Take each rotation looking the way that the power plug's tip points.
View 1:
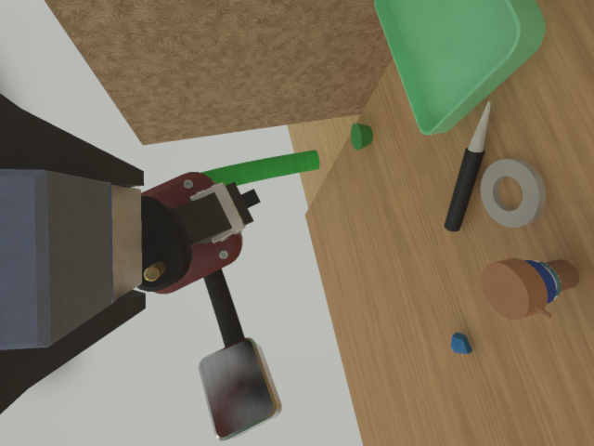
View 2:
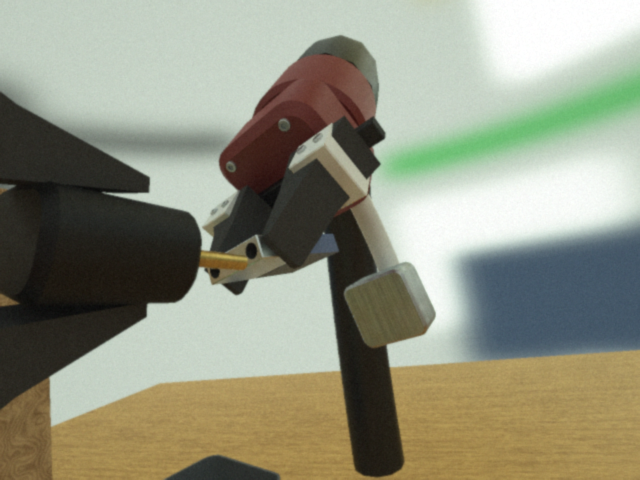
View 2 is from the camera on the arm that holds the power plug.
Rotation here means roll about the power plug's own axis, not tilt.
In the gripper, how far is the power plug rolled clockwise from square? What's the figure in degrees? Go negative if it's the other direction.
0

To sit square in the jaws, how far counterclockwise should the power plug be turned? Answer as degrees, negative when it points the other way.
0

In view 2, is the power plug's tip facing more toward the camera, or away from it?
Away
